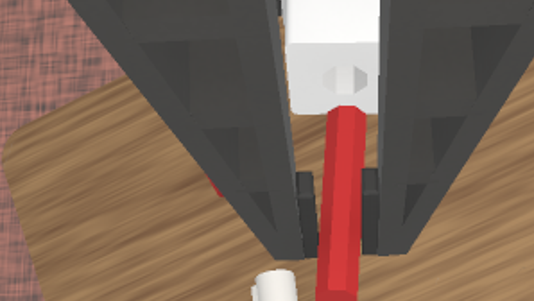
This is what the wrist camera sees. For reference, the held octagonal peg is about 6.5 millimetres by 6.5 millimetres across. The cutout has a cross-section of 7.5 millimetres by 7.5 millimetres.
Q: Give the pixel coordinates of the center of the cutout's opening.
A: (344, 80)
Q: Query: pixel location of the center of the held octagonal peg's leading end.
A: (346, 118)
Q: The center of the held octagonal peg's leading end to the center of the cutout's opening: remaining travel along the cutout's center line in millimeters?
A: 7.1 mm
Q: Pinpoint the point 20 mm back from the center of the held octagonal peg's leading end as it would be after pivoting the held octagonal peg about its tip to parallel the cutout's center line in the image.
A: (348, 228)
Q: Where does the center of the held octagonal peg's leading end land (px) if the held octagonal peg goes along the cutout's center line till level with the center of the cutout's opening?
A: (346, 81)
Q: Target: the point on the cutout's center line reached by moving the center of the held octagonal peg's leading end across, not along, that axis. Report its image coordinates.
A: (345, 117)
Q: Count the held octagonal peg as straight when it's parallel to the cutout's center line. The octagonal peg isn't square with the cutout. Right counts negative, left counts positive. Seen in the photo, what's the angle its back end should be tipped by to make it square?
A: -3°
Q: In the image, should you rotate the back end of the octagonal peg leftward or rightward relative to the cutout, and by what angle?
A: Rightward, 3°
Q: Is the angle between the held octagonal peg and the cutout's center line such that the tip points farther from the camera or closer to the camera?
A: Farther
